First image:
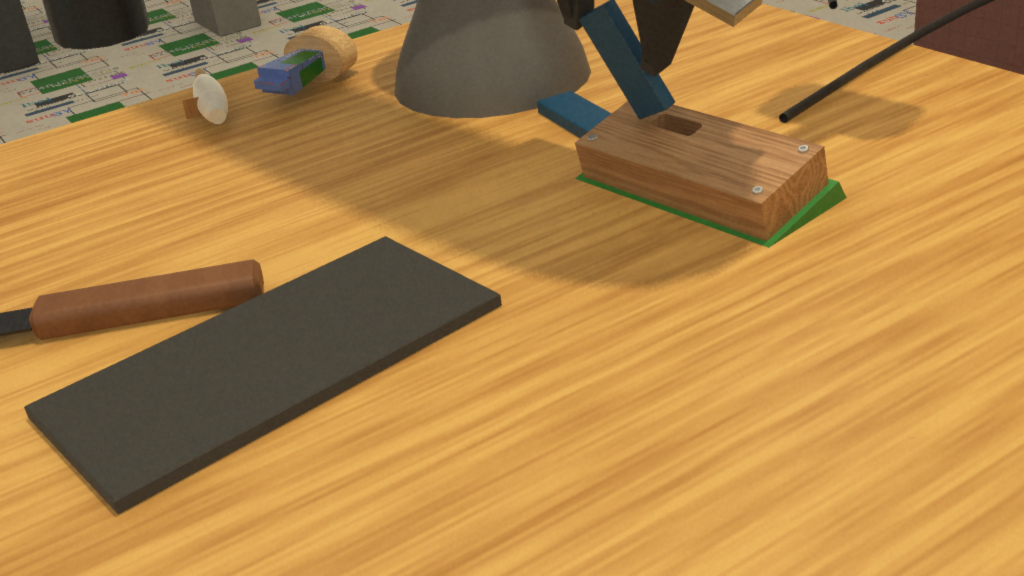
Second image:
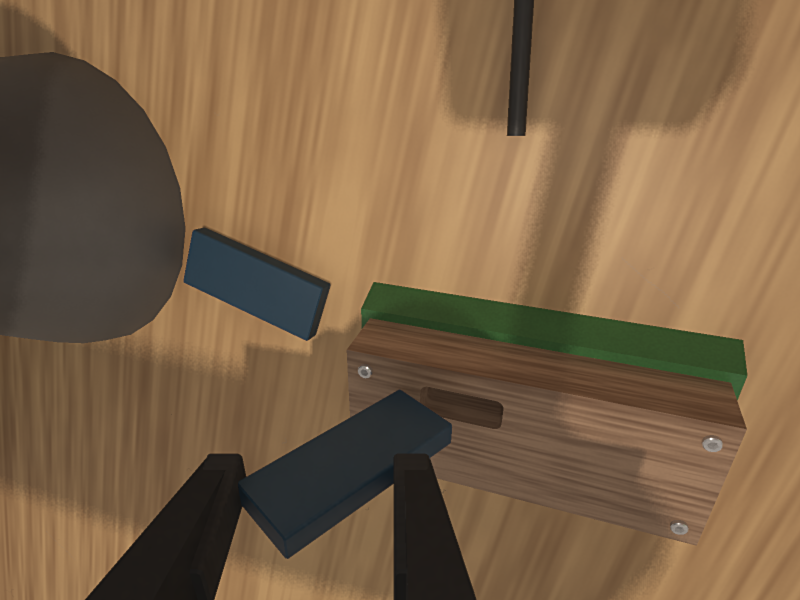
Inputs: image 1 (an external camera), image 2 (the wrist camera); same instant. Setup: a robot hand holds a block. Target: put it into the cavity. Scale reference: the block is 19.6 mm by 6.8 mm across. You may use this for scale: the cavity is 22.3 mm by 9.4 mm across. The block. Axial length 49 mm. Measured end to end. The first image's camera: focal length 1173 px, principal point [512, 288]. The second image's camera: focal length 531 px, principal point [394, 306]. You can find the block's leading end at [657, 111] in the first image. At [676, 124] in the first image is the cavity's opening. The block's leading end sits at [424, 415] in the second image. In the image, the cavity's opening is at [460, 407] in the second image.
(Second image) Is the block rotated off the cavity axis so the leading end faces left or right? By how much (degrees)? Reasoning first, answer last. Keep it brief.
Leading end at [424, 415]
30 mm back along its center line: [333, 473]
If it were straight, that would be at [386, 502]
The difference has a component of 62.5 px left
At about 4.49 px/mm, that's 62.5 / 4.49 = 13.9 mm
Its rear end leans asin(13.9 / 30) = 28° that way, so its leading end points right
=> 28° right
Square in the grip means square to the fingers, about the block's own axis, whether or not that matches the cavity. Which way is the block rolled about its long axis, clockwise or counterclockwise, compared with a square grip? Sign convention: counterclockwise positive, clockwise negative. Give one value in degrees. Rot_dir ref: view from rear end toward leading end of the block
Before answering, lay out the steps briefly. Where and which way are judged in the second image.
Across its leading end, its midline runs from [399, 397] to [452, 434]
Square in the fingers, that would run from [399, 397] to [452, 433]
So it's rolled about 1° clockwise
=> -1
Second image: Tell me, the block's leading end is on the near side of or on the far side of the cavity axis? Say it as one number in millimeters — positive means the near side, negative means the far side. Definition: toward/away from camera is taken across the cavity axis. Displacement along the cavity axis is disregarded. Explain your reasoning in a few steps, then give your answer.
The second image: leading end at [424, 415], cavity at [460, 407]
The first image: leading end at [657, 111], cavity at [676, 124]
Let g be the gap along the axis, d the offset away from the second image's camera, and s the offset to the right in the second image
s ≈ -8.0 mm
In the second image it looks 5.1 mm out along the axis: 0.66 g + 0.75 d + 0.03 s = 5.1
In the first image it looks 7.1 mm out along the axis: 0.85 g - 0.27 d - 0.46 s = 7.1
Solving: g = 4.9 mm, d = 2.8 mm
=> -2.8
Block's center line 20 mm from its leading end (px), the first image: [632, 69]
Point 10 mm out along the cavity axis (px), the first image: [671, 104]
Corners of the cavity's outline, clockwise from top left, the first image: [648, 124], [662, 112], [704, 124], [689, 136]
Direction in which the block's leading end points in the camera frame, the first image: [0.54, 0.82, 0.21]
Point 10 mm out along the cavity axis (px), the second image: [451, 432]
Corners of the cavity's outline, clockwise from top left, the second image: [420, 385], [504, 402], [500, 430], [419, 412]
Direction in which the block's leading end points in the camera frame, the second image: [0.73, -0.32, 0.60]
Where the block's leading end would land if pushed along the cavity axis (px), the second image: [429, 403]
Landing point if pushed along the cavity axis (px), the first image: [659, 121]
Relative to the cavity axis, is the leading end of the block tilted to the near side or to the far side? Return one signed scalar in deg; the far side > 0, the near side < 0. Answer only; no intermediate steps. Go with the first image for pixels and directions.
-22
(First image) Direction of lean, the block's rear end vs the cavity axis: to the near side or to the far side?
Far side
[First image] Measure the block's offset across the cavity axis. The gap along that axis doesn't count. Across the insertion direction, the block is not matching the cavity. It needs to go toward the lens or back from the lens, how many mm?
Toward the lens, 5.5 mm.
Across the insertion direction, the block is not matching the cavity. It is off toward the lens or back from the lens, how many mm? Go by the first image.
Back from the lens, 5.5 mm.
